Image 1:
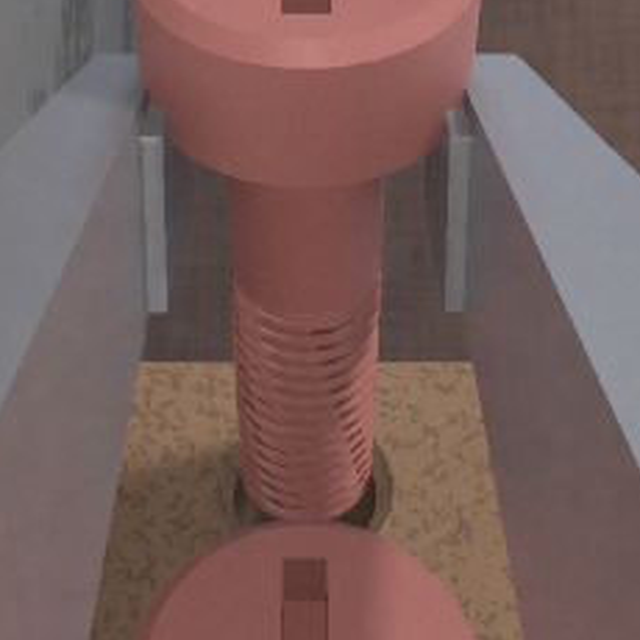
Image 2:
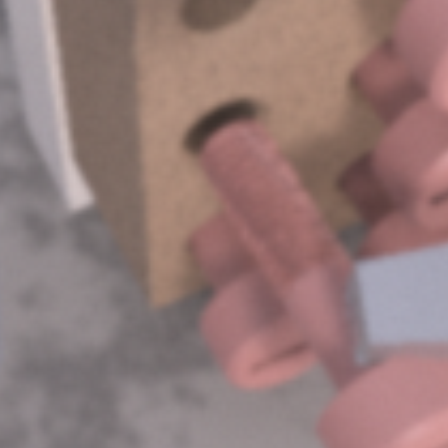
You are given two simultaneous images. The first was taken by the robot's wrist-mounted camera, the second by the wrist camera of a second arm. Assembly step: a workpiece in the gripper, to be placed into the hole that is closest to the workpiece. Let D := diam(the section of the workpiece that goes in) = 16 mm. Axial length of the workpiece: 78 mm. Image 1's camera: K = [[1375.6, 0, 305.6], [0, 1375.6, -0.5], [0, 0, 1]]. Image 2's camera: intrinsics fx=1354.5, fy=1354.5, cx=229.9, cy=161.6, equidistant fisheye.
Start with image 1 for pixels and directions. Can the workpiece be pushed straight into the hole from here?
Yes. It's lined up and straight, so push it straight in.
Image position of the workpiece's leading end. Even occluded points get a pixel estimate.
(305, 467)
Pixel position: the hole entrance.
(305, 484)
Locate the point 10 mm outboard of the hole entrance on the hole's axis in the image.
(305, 434)
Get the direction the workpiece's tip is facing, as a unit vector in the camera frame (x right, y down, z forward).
[0.00, 0.79, 0.61]
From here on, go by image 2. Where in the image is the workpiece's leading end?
(231, 145)
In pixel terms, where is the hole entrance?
(224, 134)
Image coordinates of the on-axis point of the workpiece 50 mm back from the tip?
(352, 337)
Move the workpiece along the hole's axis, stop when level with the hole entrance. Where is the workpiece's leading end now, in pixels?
(224, 134)
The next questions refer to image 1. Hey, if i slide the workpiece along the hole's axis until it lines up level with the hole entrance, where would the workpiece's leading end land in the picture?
(305, 483)
